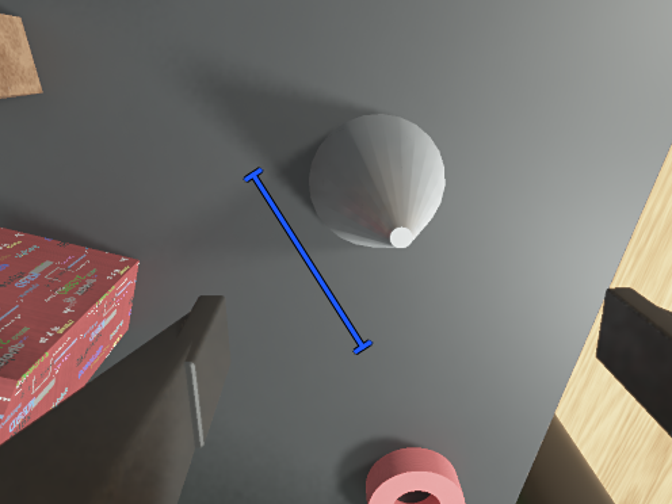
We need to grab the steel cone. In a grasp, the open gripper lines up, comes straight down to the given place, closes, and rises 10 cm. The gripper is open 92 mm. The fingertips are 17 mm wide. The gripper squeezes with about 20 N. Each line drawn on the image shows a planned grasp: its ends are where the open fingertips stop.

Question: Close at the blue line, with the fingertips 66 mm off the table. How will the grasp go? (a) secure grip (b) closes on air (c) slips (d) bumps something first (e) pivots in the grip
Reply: b
